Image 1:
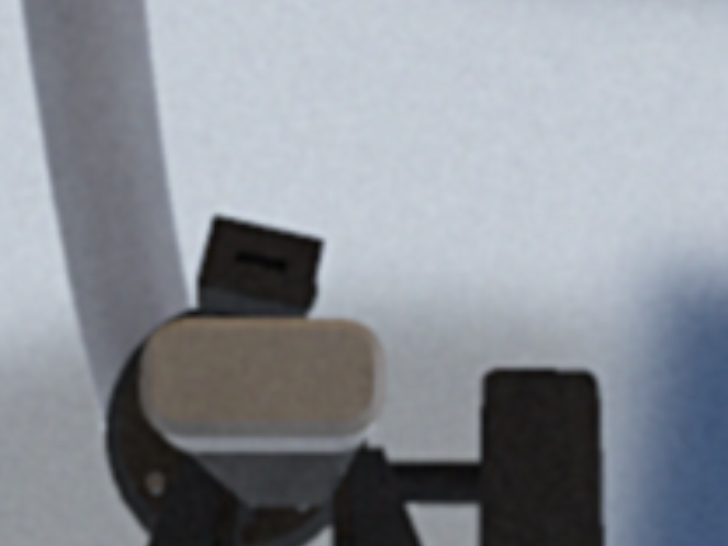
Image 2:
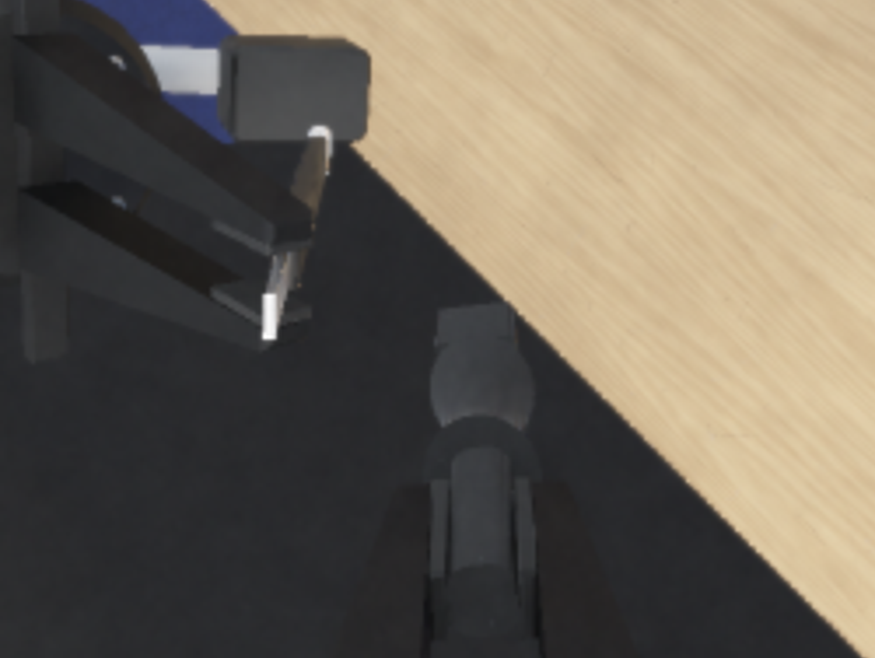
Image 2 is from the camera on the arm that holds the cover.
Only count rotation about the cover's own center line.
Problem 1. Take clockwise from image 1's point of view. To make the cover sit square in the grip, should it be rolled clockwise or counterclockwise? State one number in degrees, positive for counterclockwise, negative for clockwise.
6.0
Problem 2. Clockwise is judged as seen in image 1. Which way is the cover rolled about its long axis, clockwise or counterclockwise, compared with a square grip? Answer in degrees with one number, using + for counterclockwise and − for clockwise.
-6.0
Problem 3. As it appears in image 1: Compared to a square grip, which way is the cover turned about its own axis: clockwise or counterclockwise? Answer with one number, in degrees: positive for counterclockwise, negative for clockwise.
-6.0
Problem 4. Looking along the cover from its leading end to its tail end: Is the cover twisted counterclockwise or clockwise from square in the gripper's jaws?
clockwise
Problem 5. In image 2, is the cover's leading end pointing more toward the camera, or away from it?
away
